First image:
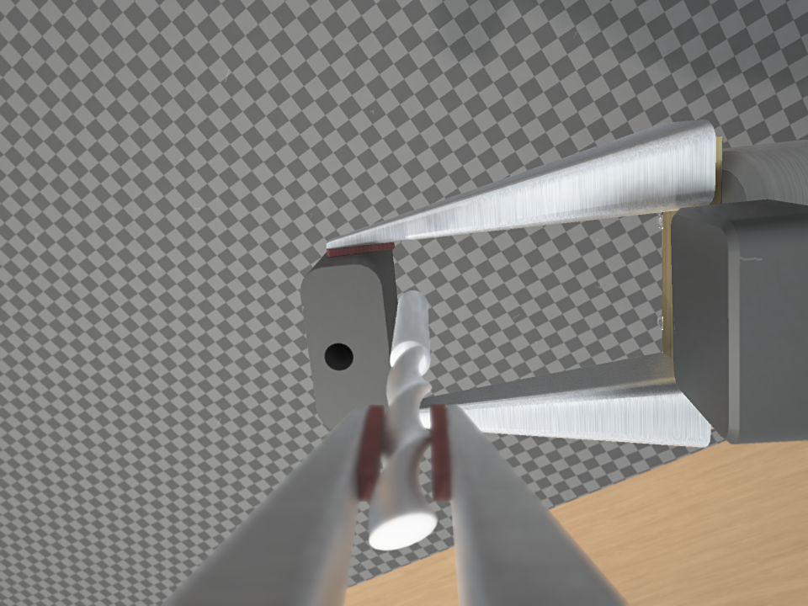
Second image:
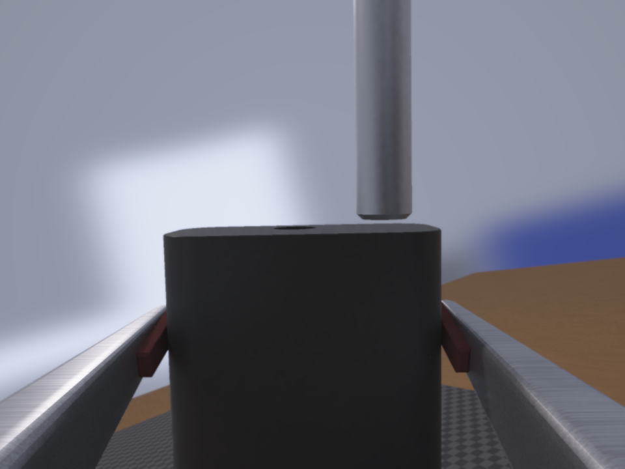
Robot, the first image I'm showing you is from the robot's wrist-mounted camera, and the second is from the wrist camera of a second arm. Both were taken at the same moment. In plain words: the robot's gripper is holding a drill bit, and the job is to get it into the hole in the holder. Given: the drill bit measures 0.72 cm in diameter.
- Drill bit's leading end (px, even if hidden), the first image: (412, 304)
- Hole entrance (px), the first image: (338, 356)
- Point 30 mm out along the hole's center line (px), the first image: (320, 404)
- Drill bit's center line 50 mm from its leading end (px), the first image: (409, 379)
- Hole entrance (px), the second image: (294, 228)
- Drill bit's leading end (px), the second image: (384, 218)
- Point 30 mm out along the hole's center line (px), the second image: (290, 50)
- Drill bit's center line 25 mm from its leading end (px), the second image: (382, 22)
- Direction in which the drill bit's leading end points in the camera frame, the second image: [0.02, 1.00, 0.08]
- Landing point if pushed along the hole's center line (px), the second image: (384, 237)
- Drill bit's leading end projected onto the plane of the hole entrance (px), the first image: (413, 301)
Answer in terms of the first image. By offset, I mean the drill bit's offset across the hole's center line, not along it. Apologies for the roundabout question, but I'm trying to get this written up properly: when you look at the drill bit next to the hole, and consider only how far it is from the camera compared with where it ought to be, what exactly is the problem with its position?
It's too close to the camera
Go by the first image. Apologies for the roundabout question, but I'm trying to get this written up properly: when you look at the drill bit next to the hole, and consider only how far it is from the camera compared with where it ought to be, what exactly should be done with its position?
Move it farther from the camera
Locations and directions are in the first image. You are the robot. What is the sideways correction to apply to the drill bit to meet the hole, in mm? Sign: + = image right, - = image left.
-15 mm
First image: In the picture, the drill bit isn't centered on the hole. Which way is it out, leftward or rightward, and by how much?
Rightward, 15 mm
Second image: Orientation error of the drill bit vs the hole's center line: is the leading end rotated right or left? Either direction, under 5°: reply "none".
none
